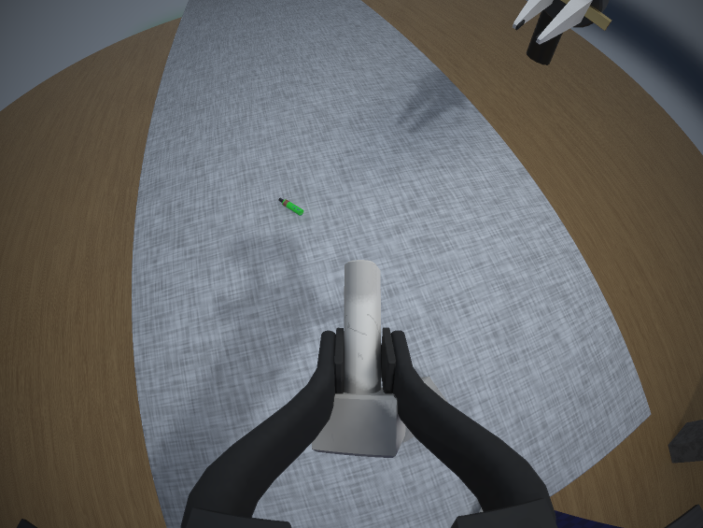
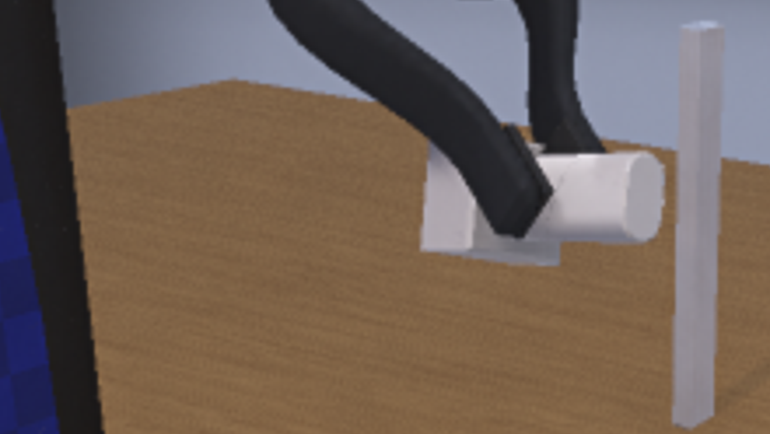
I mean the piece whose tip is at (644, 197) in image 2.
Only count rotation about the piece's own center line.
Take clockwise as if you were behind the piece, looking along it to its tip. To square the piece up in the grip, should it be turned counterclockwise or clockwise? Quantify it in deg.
Clockwise, 15°
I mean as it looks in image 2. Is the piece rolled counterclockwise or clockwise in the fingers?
Clockwise
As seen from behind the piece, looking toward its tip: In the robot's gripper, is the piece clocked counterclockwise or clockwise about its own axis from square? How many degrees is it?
Counterclockwise, 15°
